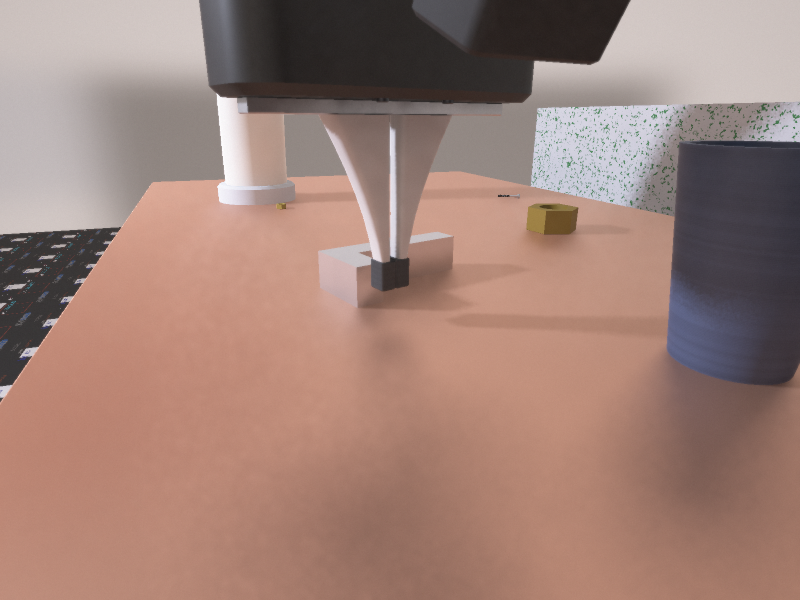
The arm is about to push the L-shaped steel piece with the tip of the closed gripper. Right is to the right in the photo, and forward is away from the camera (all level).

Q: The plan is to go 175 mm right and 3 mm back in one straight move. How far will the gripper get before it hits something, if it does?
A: About 136 mm
